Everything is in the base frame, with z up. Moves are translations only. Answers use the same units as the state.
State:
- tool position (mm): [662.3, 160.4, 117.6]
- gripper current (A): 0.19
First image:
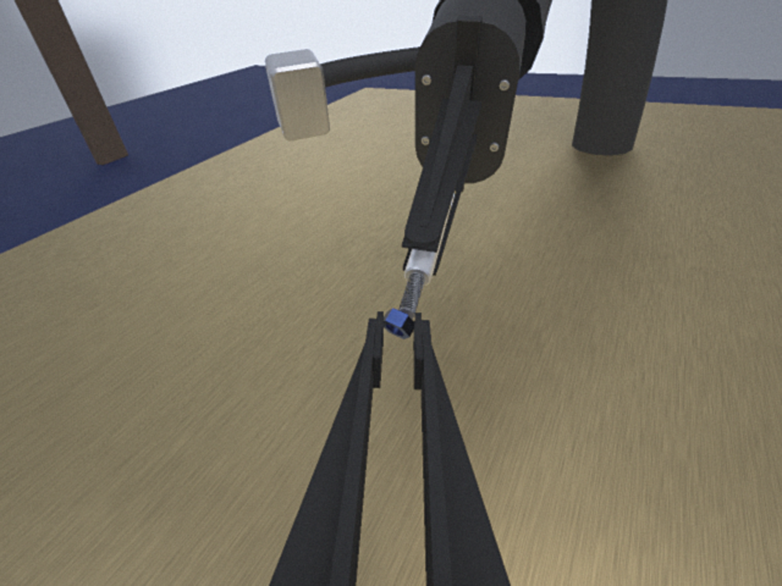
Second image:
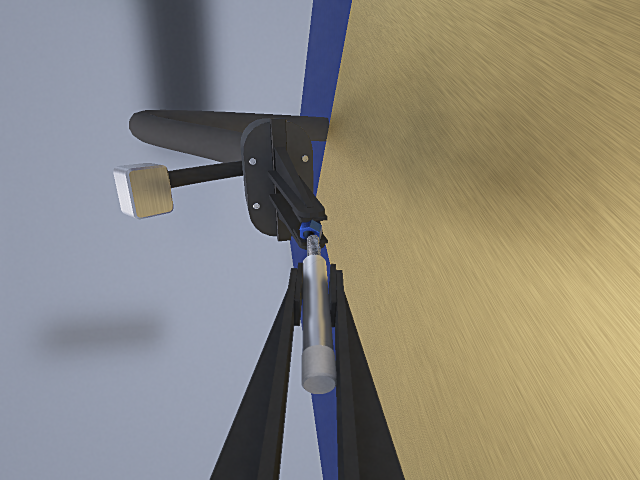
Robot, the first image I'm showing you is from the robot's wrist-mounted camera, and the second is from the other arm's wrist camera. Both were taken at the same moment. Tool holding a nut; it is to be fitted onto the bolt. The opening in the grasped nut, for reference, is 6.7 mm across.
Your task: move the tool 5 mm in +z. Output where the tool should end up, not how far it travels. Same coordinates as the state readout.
[662.3, 160.4, 122.6]
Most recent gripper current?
0.19 A
